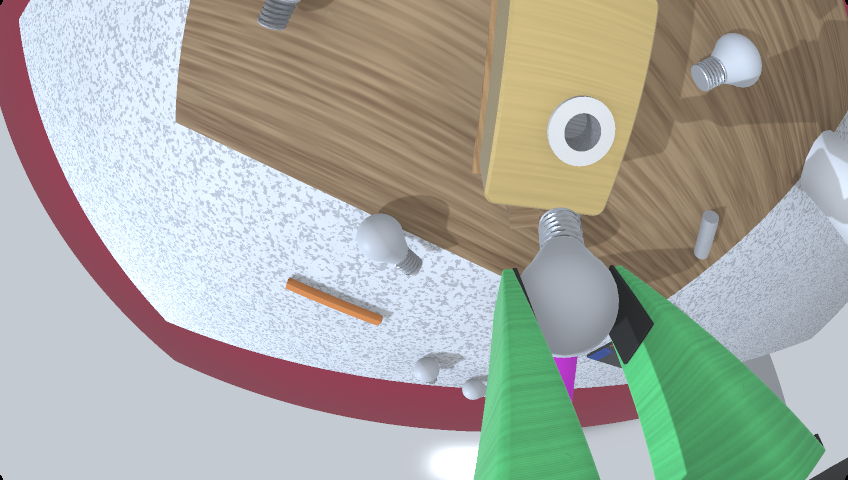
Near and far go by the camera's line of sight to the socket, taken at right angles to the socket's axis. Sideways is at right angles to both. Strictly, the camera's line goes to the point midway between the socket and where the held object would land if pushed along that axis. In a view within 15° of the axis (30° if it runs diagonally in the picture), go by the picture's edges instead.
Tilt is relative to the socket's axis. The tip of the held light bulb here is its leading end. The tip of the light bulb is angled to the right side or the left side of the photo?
It is angled to the right side.

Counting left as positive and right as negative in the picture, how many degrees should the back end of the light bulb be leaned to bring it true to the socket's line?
-11°

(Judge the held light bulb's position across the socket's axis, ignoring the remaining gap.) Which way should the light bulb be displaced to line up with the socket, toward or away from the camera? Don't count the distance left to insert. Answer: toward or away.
toward

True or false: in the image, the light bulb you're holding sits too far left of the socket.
True

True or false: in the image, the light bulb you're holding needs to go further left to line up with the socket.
False

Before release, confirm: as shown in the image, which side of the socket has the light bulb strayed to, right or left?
Left
